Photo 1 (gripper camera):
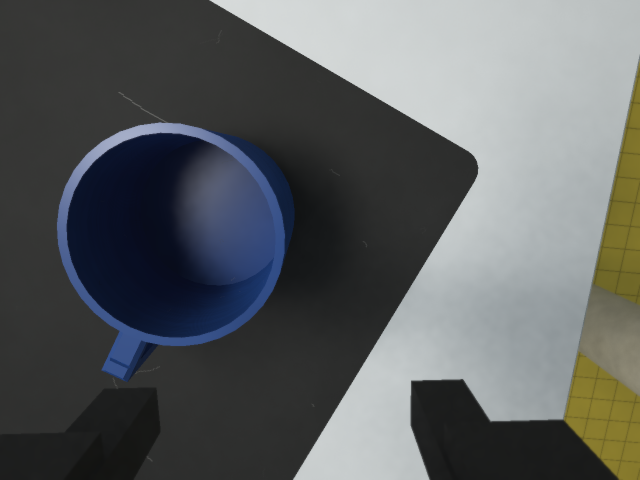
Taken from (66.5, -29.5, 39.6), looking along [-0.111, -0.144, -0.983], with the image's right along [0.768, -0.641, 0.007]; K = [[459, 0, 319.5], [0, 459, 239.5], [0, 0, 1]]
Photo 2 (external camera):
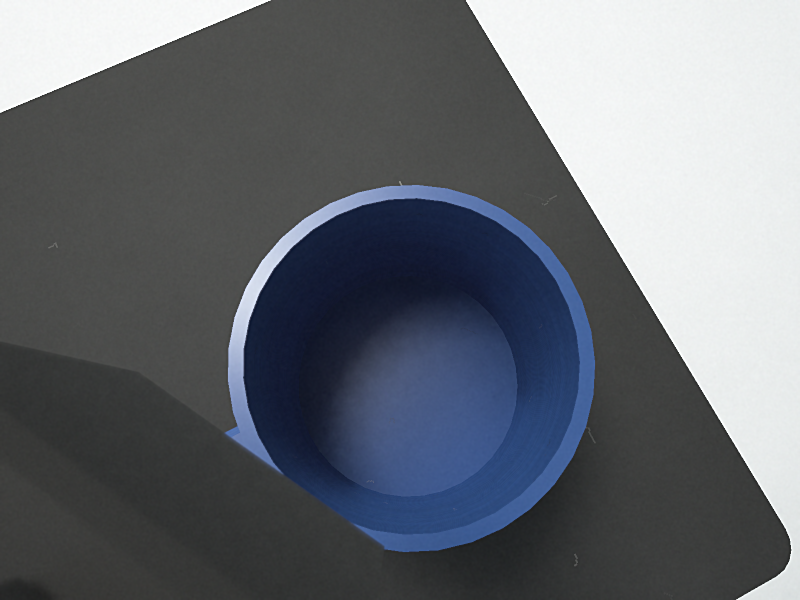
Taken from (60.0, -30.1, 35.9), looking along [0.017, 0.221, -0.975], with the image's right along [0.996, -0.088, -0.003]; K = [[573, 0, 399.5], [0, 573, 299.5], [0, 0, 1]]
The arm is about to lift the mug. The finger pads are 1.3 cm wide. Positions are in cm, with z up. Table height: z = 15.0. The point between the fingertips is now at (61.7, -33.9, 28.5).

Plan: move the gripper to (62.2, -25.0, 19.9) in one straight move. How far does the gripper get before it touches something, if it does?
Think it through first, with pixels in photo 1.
Path of the gripper's tip: (284, 404) to (168, 139)
Height above the table: 13.5 cm to 4.9 cm
After 8.5 cm, a finger hits the mug at (70, 205).
Answer: About 8.5 cm
